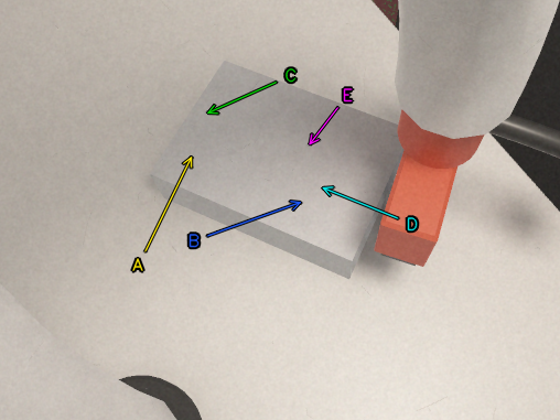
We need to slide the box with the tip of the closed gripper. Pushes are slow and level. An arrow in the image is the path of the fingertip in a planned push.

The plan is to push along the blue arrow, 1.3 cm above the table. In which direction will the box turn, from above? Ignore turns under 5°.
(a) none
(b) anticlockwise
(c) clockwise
b
